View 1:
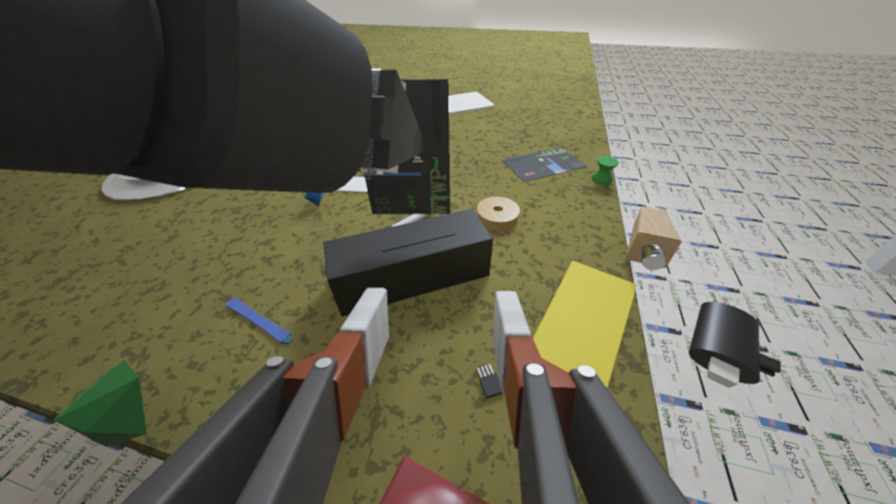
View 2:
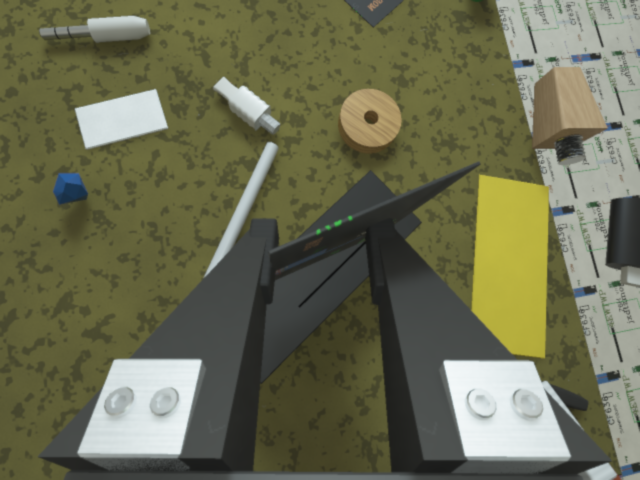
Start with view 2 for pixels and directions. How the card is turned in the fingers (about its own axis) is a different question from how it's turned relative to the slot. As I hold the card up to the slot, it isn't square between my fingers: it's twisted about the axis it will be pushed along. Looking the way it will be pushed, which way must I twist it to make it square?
Clockwise
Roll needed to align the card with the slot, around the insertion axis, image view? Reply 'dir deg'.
ccw 19.8
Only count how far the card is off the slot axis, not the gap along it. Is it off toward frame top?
Yes
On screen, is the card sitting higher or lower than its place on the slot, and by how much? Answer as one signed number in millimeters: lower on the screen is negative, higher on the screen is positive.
+4.3 mm
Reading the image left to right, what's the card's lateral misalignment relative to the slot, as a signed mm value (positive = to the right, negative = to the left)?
-7.0 mm
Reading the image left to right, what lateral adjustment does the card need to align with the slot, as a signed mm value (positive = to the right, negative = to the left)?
+7.0 mm
